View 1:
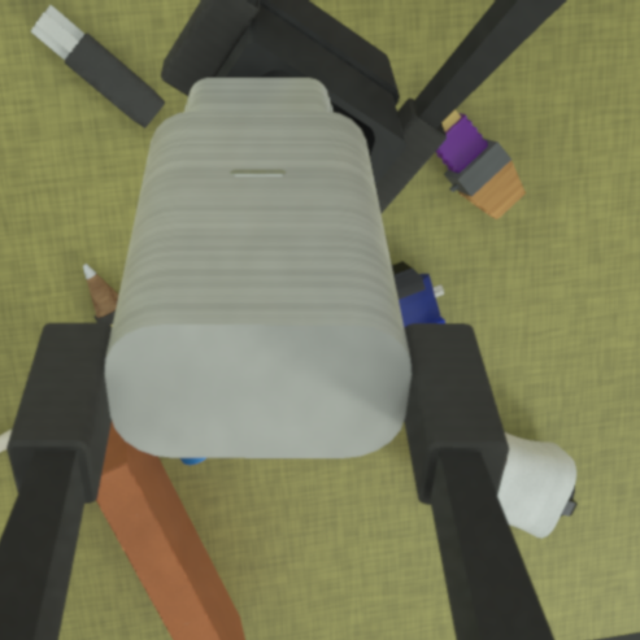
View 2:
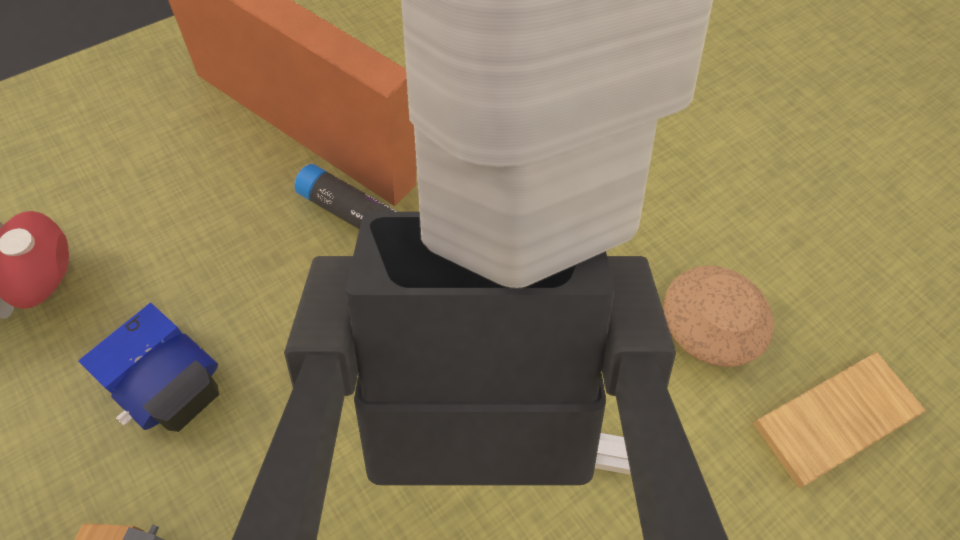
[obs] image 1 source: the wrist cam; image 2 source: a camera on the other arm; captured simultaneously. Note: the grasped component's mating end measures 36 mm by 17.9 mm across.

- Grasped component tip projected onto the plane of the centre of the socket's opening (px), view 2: (543, 246)
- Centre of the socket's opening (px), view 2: (480, 250)
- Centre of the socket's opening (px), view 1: (302, 135)
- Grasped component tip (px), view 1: (258, 118)
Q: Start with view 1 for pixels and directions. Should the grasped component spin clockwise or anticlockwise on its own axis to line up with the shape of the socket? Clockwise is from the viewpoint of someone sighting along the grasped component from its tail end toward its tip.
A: Clockwise
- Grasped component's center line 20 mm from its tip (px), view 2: (552, 119)
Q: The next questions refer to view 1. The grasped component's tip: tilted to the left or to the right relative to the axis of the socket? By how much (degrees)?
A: 0 degrees
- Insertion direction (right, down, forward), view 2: [0.00, 0.78, 0.62]
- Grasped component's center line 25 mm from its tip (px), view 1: (258, 177)
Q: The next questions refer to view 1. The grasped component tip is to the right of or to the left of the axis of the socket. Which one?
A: Left
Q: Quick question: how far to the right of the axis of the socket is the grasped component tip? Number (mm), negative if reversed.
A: -8.8
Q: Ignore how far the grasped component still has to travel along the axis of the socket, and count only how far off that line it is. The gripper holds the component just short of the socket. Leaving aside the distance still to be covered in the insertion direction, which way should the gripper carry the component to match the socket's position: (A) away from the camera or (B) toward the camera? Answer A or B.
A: A
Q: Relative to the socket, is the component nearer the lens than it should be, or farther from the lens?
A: Nearer
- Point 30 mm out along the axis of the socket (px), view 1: (307, 208)
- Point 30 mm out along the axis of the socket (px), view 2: (480, 68)
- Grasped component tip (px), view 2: (544, 235)
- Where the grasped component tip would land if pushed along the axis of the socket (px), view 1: (258, 113)
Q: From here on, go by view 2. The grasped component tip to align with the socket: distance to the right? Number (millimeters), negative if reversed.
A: -10.1
